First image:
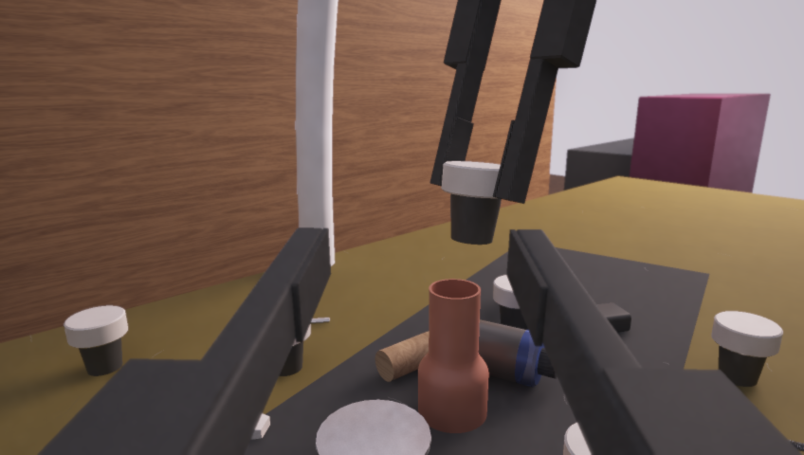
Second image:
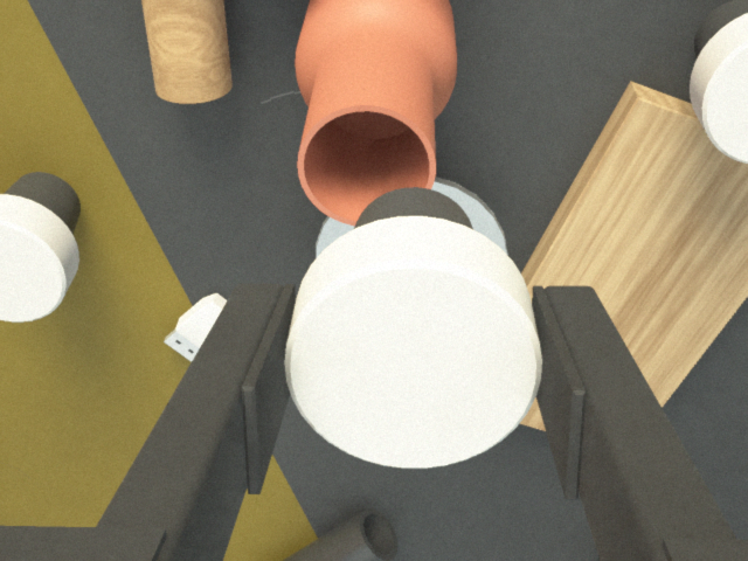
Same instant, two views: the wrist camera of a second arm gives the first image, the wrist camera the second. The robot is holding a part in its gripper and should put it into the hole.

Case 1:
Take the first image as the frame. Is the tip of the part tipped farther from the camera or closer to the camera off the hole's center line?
Closer
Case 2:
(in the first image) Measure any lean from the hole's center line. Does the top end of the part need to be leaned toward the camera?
Yes
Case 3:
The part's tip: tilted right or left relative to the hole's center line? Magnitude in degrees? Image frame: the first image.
4 degrees left
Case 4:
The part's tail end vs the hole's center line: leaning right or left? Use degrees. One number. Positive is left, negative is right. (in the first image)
-4
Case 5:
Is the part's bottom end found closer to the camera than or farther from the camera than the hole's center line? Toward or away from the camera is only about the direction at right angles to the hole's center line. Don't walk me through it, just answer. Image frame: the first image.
Closer
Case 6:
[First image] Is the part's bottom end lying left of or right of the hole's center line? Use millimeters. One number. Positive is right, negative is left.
9.4
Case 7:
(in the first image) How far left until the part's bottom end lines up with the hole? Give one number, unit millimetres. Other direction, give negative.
9.4
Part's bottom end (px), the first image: (471, 239)
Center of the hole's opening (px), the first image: (454, 288)
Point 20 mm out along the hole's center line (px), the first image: (455, 257)
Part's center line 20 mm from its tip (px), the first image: (474, 205)
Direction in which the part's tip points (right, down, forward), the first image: [-0.07, 0.97, 0.21]
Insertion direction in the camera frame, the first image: [0.01, 0.96, 0.27]
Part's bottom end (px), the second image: (413, 243)
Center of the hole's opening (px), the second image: (366, 169)
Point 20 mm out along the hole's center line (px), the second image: (362, 215)
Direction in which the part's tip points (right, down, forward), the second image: [0.04, -0.50, 0.86]
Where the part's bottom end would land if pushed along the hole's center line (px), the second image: (413, 160)
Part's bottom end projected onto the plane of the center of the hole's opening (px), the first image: (470, 292)
